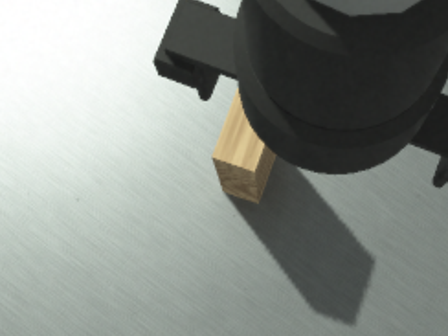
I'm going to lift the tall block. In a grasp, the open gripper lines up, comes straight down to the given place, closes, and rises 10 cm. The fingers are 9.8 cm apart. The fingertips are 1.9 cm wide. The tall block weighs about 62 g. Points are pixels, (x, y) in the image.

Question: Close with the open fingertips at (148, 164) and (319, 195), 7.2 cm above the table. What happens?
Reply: It's held firmly, and lifts cleanly.
